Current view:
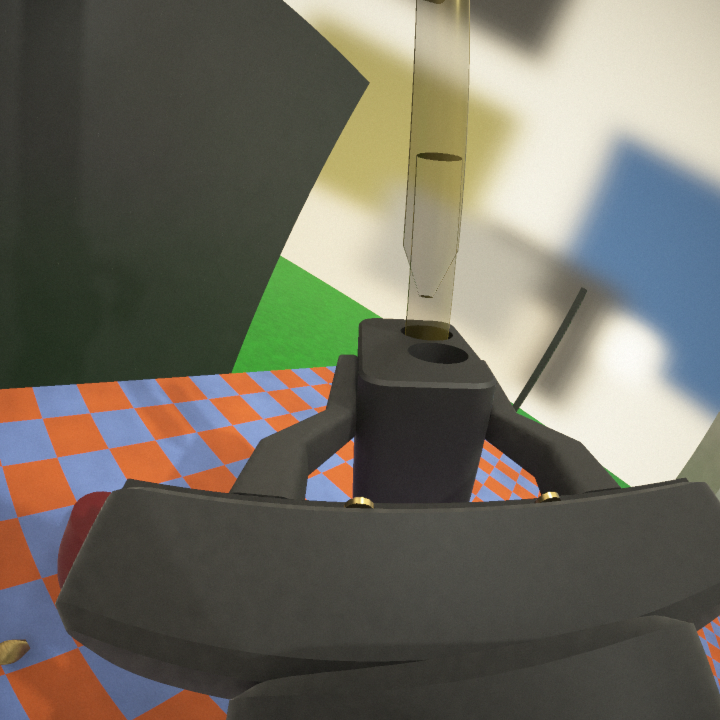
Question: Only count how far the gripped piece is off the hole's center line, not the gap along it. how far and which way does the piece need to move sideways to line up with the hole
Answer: 4.9 mm right

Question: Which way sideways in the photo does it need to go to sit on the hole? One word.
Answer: right

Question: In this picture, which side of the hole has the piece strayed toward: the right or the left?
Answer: It has strayed toward the left.

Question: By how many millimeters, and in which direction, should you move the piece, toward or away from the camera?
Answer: 2.8 mm away from the camera

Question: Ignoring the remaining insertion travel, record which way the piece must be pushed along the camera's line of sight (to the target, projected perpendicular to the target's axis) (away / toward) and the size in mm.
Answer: Away, 2.8 mm

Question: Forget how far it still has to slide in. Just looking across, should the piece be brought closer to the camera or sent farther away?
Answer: farther away
